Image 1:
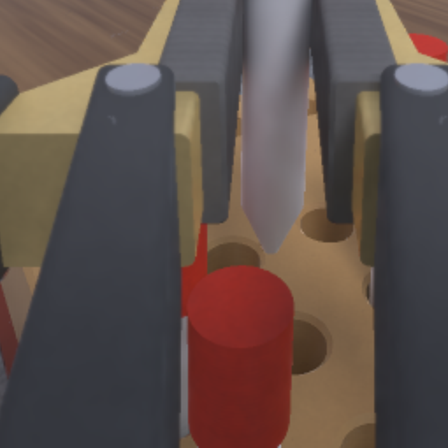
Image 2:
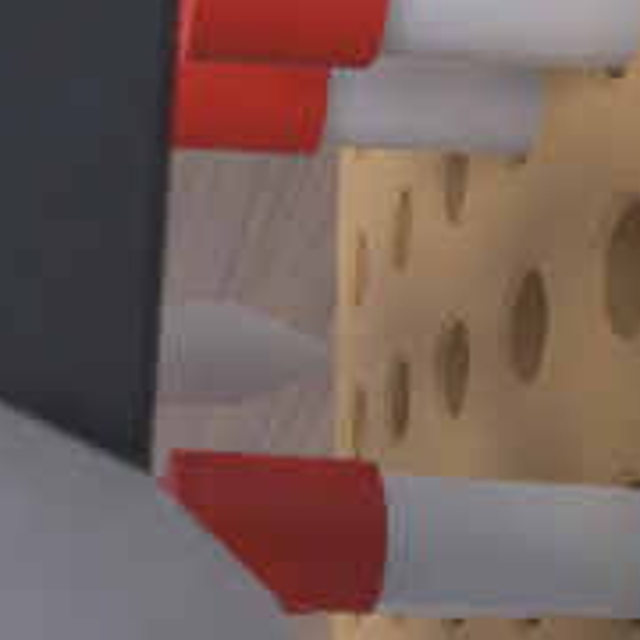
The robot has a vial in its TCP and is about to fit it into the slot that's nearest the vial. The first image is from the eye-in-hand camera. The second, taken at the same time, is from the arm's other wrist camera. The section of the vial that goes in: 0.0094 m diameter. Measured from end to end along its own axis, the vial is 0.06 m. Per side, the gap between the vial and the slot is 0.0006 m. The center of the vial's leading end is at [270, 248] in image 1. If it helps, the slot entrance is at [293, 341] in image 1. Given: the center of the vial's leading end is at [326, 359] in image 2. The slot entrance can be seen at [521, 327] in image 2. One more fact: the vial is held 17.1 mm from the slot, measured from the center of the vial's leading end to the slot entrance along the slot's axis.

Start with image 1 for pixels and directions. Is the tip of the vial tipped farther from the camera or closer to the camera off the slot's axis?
Farther

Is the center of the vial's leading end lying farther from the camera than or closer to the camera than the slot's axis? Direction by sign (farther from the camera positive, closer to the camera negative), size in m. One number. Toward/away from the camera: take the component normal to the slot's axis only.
0.000
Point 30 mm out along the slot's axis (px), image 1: [299, 172]
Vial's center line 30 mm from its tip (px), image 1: [275, 69]
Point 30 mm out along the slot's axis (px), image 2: [189, 309]
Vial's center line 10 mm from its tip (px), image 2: [217, 354]
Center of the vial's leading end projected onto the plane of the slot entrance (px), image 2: [515, 369]
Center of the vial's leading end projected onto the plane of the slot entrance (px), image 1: [268, 342]
